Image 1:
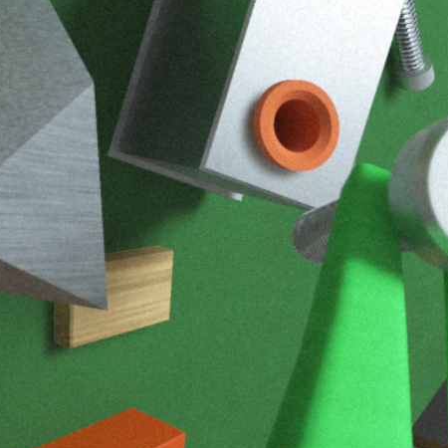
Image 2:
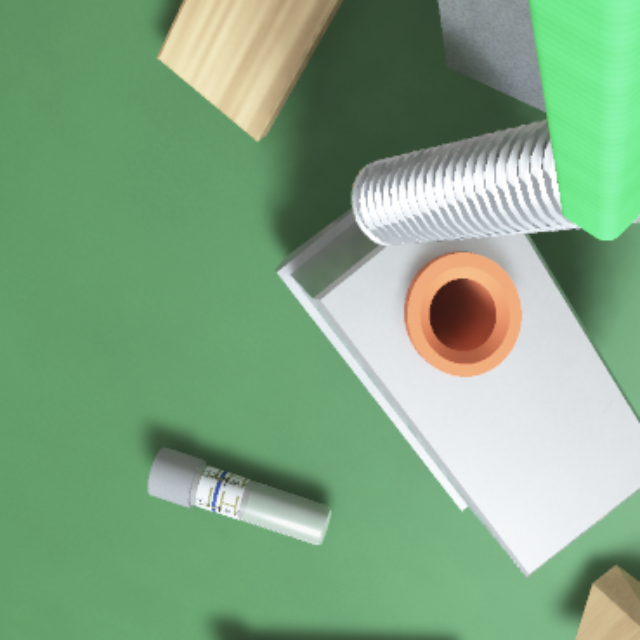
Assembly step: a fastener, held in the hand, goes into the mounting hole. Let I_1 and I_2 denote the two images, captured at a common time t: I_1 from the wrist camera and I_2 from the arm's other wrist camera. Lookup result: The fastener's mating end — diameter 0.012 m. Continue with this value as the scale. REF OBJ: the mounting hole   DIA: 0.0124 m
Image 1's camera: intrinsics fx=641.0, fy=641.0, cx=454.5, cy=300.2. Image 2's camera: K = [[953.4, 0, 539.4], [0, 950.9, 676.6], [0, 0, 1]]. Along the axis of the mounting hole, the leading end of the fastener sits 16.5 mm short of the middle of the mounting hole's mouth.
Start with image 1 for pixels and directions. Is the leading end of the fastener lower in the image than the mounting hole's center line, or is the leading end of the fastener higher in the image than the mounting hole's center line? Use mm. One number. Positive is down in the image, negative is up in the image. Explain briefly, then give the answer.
Tip at (317, 237), mounting hole at (301, 126)
Gap along the axis ≈ 16.5 mm
Pushed straight in, it lands at (281, 226)
Its miss has a component of 101.8 px down in the image
Scale that way ≈ 4.25 px/mm
Offset = 101.8 / 4.25 = 24.0 mm
So: +24.0
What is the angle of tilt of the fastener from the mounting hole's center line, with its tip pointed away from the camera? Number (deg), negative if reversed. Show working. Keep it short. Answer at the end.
If it were straight, the fastener would be seen about 32° from end-on
It's seen about 15° from end-on
Its tail end leans 32 - 15 = 17° closer to the camera, so its tip points farther from the camera
So: +17
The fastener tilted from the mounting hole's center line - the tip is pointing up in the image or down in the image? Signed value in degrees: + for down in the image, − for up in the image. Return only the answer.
+11
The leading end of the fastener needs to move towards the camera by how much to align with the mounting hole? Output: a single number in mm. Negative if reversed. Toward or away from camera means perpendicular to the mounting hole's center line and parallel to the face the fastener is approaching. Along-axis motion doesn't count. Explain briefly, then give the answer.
Image 1: tip at (317, 237), mounting hole at (301, 126)
Image 2: tip at (384, 204), mounting hole at (465, 316)
Let g be the gap along the axis, d the offset away from image 1's camera, and s the offset downward in image 1
s ≈ 23.9 mm
In image 1 it looks 3.8 mm out along the axis: 0.49 g + 0.86 d - 0.13 s = 3.8
In image 2 it looks -9.7 mm across the axis (down is positive): 0.94 d - 0.35 s = -9.7
Solving: g = 16.6 mm, d = -1.4 mm
So: -1.4
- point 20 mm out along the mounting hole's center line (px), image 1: (349, 129)
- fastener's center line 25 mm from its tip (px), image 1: (351, 227)
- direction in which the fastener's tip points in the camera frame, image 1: [-0.44, -0.02, 0.90]
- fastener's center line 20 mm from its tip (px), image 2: (456, 192)
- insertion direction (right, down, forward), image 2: [-0.29, -0.43, 0.85]
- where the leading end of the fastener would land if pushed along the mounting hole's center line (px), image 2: (369, 203)
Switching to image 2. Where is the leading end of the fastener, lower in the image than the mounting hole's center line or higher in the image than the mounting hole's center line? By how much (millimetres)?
18.1 mm higher
